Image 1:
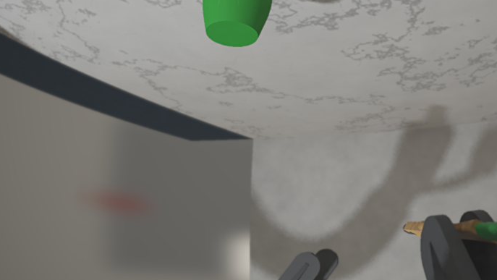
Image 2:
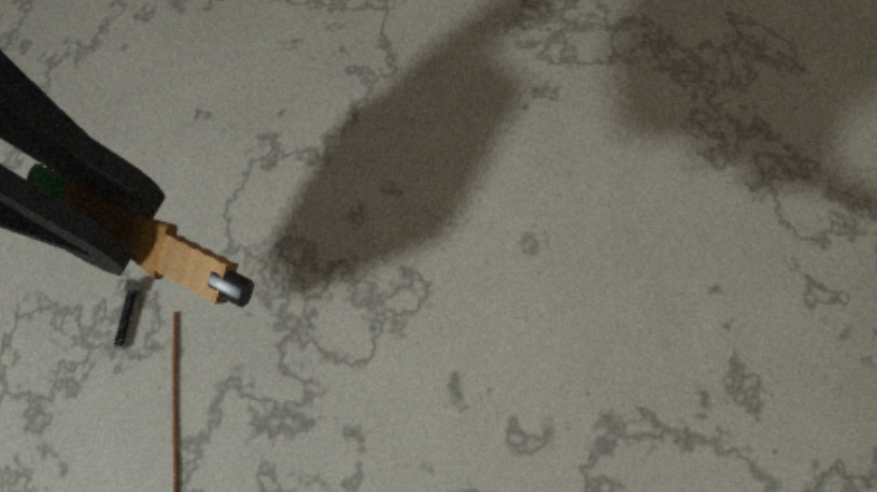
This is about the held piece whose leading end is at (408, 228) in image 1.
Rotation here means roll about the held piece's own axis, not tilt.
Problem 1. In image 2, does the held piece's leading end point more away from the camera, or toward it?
Toward
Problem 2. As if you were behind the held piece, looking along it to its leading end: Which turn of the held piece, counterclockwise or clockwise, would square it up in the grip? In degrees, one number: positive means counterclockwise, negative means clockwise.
29.5
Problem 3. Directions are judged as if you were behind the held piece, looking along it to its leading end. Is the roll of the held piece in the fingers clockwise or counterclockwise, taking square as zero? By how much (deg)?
Clockwise, 29.5°
